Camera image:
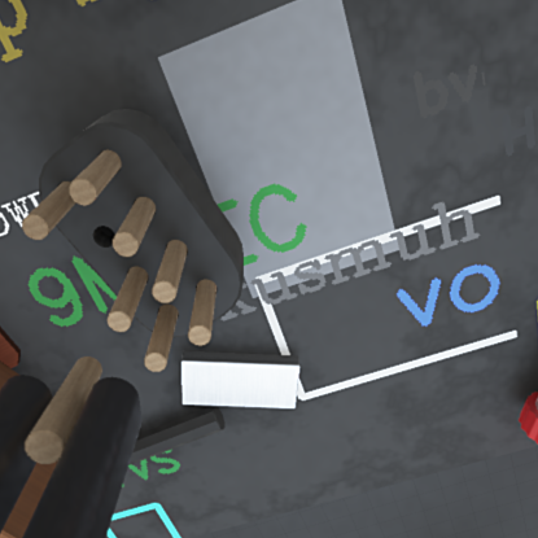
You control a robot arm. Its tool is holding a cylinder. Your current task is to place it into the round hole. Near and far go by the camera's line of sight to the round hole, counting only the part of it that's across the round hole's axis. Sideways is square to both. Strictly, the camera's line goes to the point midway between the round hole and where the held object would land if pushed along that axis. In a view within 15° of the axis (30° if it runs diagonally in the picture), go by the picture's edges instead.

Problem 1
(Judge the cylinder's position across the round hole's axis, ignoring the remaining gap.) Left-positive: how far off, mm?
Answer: -9.5 mm
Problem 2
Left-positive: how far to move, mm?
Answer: 9.5 mm
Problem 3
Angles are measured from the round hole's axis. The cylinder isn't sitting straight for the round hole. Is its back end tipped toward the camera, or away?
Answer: Toward
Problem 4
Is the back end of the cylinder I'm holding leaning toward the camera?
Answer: Yes.
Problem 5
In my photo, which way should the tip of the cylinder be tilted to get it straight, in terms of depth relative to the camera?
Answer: Toward the camera
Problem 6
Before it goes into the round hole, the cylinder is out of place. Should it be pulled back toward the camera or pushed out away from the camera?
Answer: Pulled back
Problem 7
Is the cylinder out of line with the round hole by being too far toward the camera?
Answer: No
